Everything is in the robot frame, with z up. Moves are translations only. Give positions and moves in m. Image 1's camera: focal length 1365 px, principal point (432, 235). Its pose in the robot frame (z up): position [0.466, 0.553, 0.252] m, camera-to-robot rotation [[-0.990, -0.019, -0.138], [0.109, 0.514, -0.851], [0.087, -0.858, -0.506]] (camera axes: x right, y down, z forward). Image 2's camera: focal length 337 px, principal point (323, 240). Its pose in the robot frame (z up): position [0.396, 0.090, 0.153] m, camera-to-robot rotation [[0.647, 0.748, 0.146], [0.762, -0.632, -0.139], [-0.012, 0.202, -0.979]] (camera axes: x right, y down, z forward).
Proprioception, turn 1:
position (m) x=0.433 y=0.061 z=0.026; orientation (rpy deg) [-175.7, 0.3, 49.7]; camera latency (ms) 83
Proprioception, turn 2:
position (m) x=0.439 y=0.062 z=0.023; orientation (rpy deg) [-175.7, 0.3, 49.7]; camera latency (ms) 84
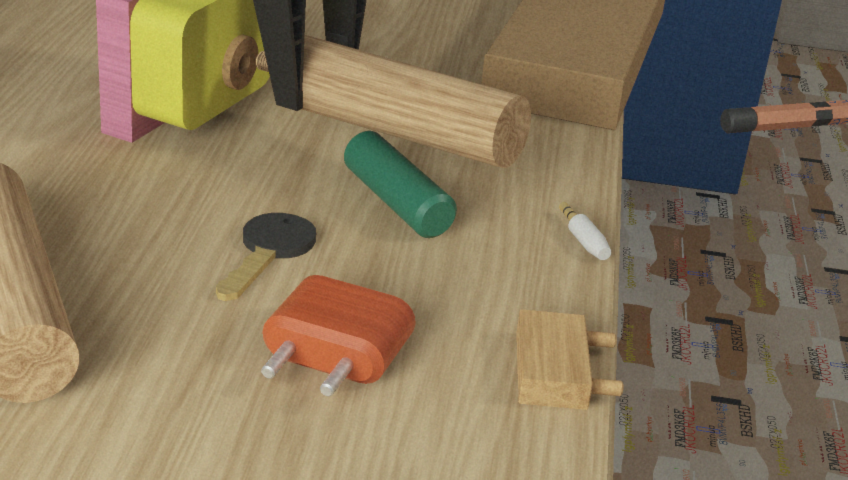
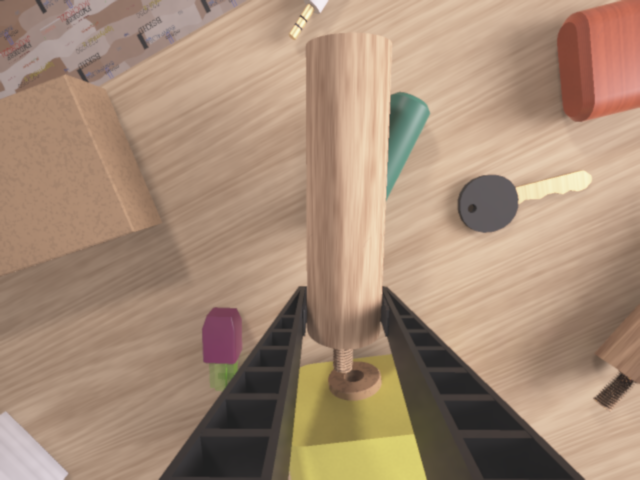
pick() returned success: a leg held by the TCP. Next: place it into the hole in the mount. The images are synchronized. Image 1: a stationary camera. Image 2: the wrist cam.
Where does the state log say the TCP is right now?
x=0.439 y=0.062 z=0.023
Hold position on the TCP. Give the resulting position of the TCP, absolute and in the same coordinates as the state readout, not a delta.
x=0.439 y=0.062 z=0.023
